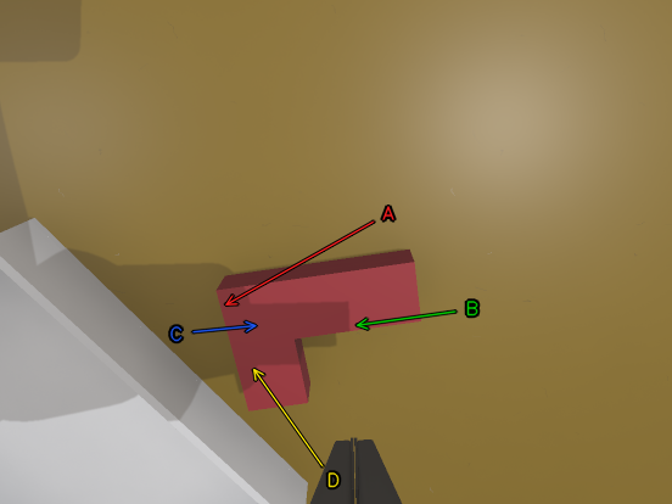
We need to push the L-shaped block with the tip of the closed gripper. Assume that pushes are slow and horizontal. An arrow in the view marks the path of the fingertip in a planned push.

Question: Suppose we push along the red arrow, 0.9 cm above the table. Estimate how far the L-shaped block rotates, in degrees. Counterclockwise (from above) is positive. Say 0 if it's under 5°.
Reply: 12
